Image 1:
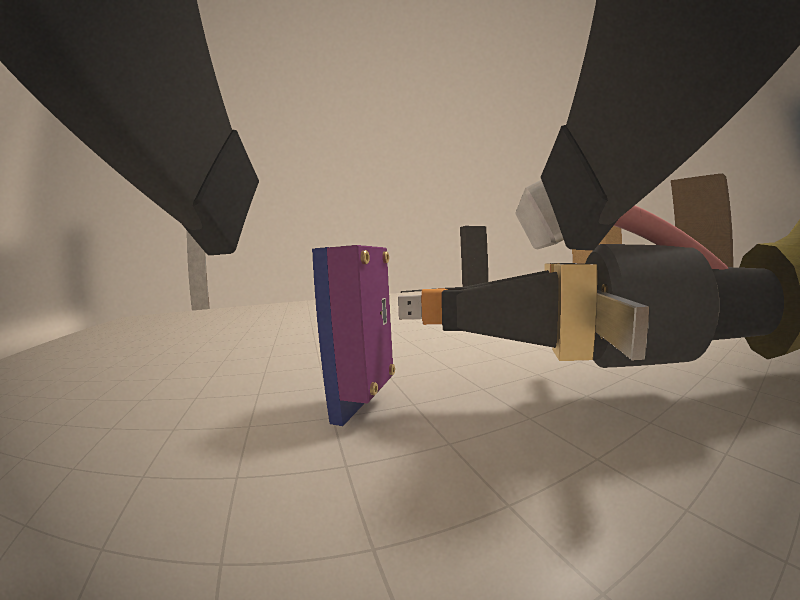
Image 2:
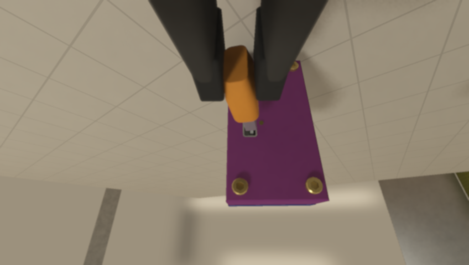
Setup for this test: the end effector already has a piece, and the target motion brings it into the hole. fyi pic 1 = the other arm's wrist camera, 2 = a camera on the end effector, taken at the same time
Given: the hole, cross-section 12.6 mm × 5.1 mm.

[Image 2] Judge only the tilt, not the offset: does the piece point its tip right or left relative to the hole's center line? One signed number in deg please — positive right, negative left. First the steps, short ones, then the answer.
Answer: Tip at x=250, y=117
20 mm back along its center line: x=241, y=86
If it were straight, that would be at x=253, y=85
The difference has a component of 11.8 px left
At about 3.18 px/mm, that's 11.8 / 3.18 = 3.7 mm
Its rear end leans asin(3.7 / 20) = 11° that way, so its tip points right
Answer: +11
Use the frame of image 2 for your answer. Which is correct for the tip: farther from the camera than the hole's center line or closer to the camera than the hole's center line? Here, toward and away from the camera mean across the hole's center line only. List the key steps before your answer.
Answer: Image 2: tip at x=250, y=117, hole at x=249, y=123
Image 1: tip at x=398, y=307, hole at x=384, y=311
Let g be the gap along the axis, d the offset away from image 2's camera, and s the offset to the right in image 2
s ≈ 0.3 mm
In image 2 it looks 2.3 mm out along the axis: 0.48 g + 0.88 d = 2.3
In image 1 it looks 7.5 mm out along the axis: 0.94 g + 0.02 d - 0.34 s = 7.5
Solving: g = 8.1 mm, d = -1.8 mm
Answer: Closer
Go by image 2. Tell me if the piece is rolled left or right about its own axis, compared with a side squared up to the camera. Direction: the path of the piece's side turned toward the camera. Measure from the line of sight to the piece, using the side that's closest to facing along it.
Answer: Left
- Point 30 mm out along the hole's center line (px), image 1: x=441, y=310
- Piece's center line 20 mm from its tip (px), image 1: x=437, y=306
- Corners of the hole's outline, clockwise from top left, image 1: x=381, y=299, x=385, y=298, x=386, y=322, x=383, y=323
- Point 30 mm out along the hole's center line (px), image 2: x=253, y=76
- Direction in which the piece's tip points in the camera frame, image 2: [0.20, 0.43, 0.88]
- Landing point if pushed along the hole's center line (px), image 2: x=250, y=126
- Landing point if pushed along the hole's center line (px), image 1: x=384, y=307
